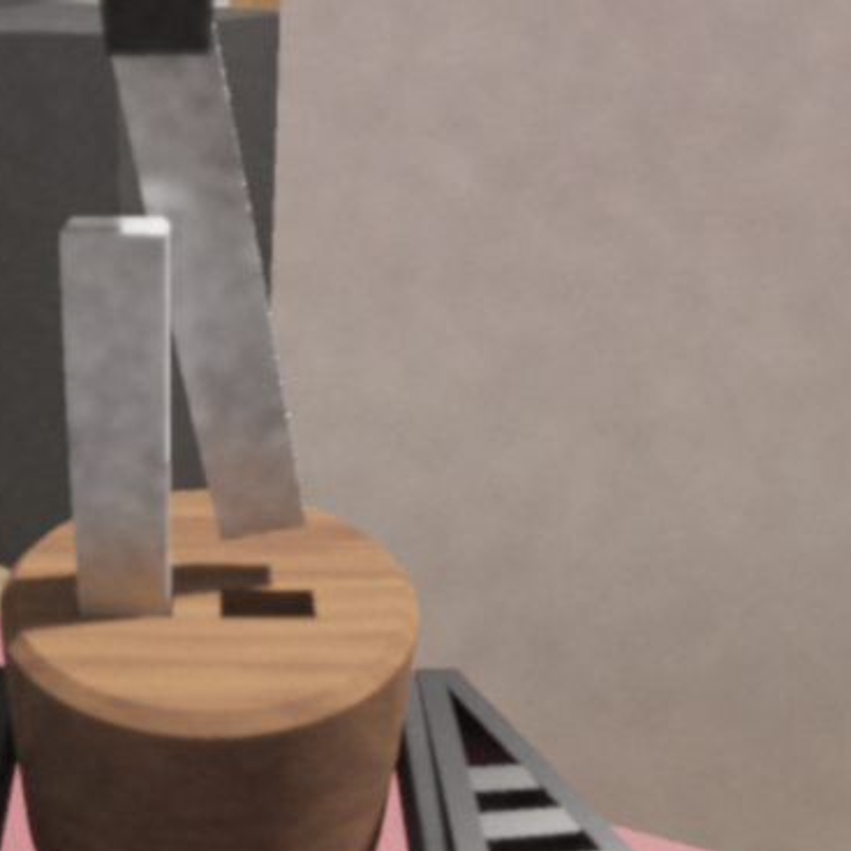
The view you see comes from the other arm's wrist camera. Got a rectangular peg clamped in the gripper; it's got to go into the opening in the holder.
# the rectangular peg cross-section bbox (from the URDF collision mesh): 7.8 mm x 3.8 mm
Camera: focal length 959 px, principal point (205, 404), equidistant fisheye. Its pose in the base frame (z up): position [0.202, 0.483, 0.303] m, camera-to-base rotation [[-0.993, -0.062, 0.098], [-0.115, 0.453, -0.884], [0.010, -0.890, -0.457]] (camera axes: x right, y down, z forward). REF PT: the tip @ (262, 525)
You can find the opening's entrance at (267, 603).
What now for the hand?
Tilt the rectangular peg's tail end 12° to the right and 2° away from the viewer, pivoting on its tip. Shift the rectangular peg 1 mm to the right and 5 mm toward the viewer. Then slide it straight in.

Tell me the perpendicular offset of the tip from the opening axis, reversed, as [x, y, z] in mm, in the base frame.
[-0.9, 5.3, 0.4]

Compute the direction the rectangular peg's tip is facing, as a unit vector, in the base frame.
[-0.21, 0.02, -0.98]

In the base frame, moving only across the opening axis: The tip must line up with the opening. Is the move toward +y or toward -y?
+y

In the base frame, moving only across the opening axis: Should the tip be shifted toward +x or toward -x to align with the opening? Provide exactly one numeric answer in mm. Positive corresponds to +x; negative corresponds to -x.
-1

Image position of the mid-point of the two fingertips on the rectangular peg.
(164, 51)

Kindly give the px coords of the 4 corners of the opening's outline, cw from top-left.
(219, 589), (312, 590), (317, 618), (219, 618)

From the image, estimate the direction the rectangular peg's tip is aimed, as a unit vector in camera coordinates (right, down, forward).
[0.19, 0.89, 0.40]

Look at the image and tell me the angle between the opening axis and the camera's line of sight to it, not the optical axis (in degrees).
55°

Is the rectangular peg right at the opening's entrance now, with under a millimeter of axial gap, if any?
No

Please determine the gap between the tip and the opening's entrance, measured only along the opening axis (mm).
5 mm

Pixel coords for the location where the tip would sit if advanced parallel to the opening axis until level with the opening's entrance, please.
(260, 571)

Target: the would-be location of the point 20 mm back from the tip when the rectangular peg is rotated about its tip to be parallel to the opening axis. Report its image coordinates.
(271, 312)

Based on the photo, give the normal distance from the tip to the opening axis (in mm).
5 mm
